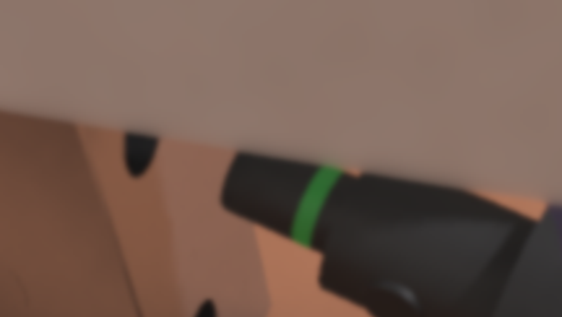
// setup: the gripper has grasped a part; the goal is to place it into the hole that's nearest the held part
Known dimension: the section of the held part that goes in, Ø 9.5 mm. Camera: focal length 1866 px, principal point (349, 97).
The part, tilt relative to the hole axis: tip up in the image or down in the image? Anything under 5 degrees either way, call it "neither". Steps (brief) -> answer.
Tip at (239, 170)
30 mm back along its center line: (487, 281)
If it were straight, that would be at (504, 215)
The difference has a component of 67.9 px down in the image
At about 9.44 px/mm, that's 67.9 / 9.44 = 7.2 mm
Its rear end leans asin(7.2 / 30) = 14° that way, so its tip points up in the image
So: Up
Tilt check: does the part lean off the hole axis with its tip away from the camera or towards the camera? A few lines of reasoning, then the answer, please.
If it were straight, the part would be seen about 71° from end-on
It's seen about 74° from end-on
Its rear end leans 74 - 71 = 3° away from the camera, so its tip points towards the camera
So: Towards
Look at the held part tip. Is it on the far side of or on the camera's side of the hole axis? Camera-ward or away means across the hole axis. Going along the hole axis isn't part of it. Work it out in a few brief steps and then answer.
Tip at (239, 170), hole at (143, 132)
Gap along the axis ≈ 10.9 mm
Pushed straight in, it lands at (149, 154)
Its miss has a component of 10.0 px away from the camera
Scale that way ≈ 3.41 px/mm
Offset = 10.0 / 3.41 = 2.9 mm
So: Far side
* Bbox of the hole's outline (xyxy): [123, 85, 162, 178]
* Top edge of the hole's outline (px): (151, 85)
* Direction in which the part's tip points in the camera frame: [-0.89, -0.39, 0.24]
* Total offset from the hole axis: 3.7 mm
